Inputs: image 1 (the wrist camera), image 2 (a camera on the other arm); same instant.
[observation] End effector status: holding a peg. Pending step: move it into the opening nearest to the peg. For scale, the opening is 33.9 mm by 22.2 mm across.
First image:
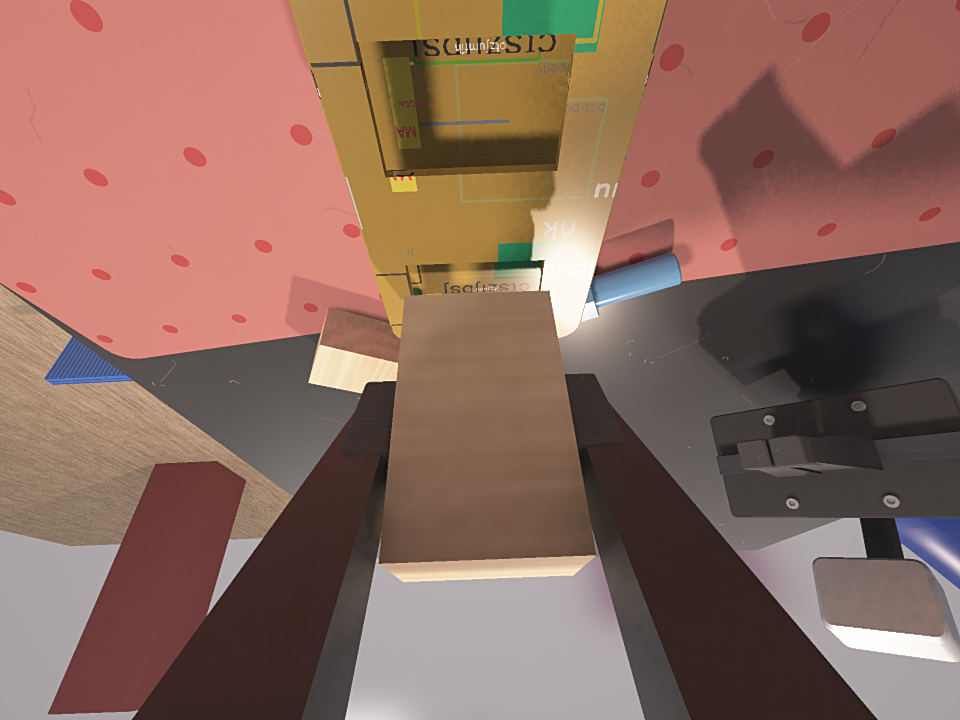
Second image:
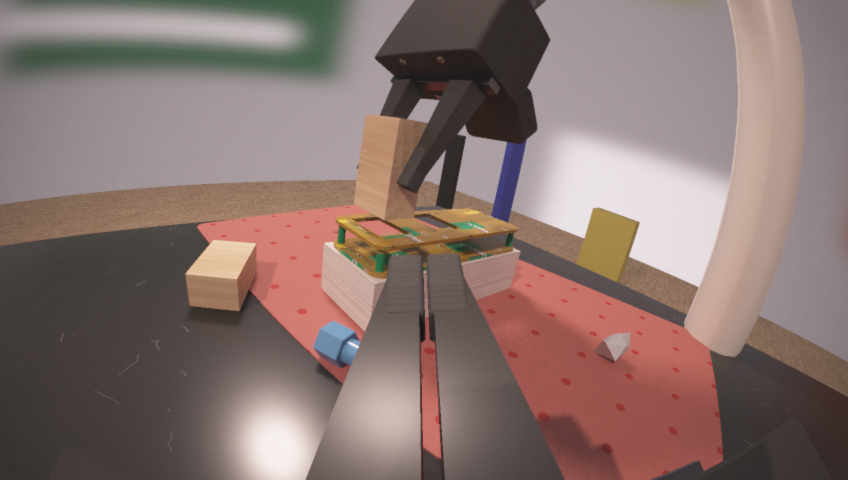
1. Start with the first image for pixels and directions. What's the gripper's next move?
It's lined up and straight, so slide it straight in.
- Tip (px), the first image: (478, 323)
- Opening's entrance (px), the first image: (476, 294)
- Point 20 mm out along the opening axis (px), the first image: (478, 356)
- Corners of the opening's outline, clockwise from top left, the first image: (405, 265), (544, 259), (536, 319), (418, 324)
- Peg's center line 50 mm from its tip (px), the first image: (486, 535)
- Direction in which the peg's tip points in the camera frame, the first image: [-0.03, -0.82, 0.57]
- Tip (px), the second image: (382, 210)
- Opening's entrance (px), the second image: (380, 226)
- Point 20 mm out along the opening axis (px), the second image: (385, 194)
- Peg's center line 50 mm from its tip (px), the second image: (395, 127)
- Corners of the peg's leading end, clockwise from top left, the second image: (353, 204), (381, 202), (413, 218), (384, 220)
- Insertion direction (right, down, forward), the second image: [-0.17, 0.93, 0.32]
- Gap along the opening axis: 9.8 mm
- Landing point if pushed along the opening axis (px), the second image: (380, 226)
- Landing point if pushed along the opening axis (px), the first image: (477, 294)
